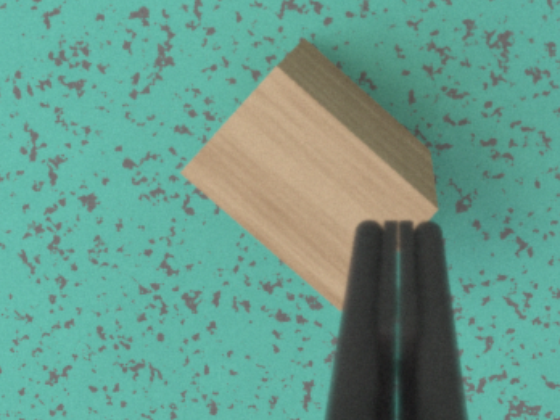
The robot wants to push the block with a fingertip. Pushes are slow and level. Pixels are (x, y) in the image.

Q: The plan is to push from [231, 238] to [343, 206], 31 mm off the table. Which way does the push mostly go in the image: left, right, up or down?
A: right

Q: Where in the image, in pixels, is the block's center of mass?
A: [320, 160]

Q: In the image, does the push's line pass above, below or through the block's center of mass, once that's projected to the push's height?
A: Below it

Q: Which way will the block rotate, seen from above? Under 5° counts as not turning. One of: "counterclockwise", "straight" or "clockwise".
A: counterclockwise
